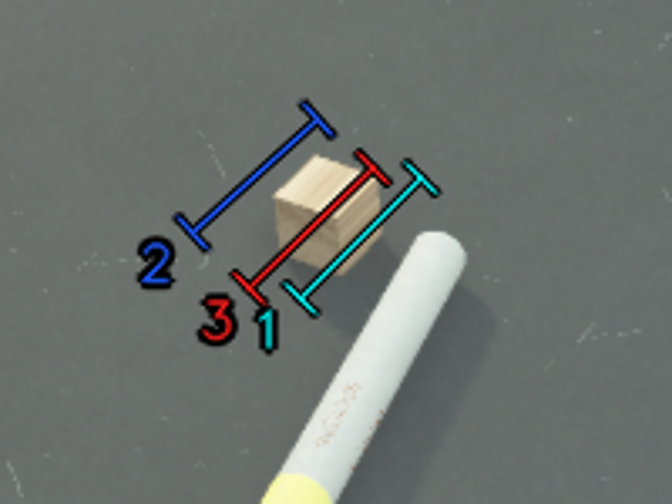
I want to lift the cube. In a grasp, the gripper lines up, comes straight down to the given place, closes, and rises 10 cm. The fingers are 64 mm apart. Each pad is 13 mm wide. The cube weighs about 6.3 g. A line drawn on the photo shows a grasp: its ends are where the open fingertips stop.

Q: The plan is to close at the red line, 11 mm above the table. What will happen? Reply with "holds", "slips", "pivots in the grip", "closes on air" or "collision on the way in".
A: holds
